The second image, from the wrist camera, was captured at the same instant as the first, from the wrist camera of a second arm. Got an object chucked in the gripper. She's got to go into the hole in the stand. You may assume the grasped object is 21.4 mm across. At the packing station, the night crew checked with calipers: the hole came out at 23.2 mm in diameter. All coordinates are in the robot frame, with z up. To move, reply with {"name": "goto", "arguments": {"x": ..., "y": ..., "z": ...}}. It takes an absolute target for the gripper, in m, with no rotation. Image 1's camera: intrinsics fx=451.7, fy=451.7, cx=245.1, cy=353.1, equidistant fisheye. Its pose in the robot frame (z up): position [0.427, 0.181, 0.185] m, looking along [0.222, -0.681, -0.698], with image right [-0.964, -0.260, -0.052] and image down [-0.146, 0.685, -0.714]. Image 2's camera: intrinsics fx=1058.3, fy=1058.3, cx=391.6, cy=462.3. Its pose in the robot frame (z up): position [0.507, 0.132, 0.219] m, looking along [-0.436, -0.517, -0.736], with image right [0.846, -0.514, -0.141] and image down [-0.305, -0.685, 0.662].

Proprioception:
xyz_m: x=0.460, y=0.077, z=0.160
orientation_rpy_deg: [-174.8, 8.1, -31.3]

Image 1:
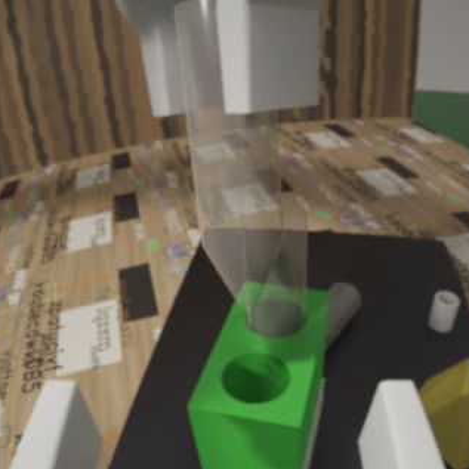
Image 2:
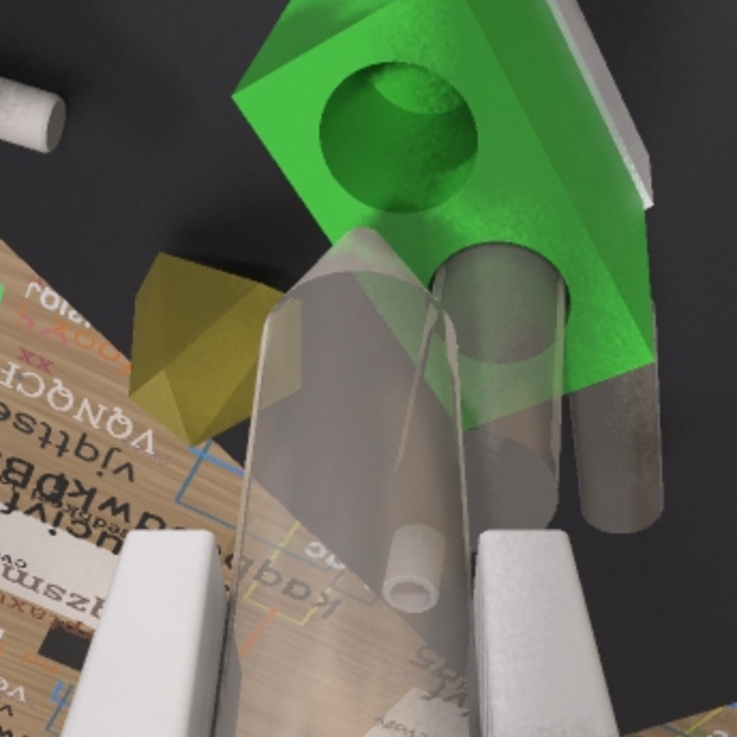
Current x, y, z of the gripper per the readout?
x=0.460, y=0.077, z=0.160
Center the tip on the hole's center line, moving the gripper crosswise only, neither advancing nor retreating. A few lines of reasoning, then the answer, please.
Now at x=0.460, y=0.077, z=0.160
Move by x=-0.001, y=-0.001, z=0.000
x: 0.460 - 0.001 = 0.459
y: 0.077 - 0.001 = 0.076
z: 0.160 + 0.000 = 0.160
Final answer: {"name": "goto", "arguments": {"x": 0.459, "y": 0.076, "z": 0.160}}
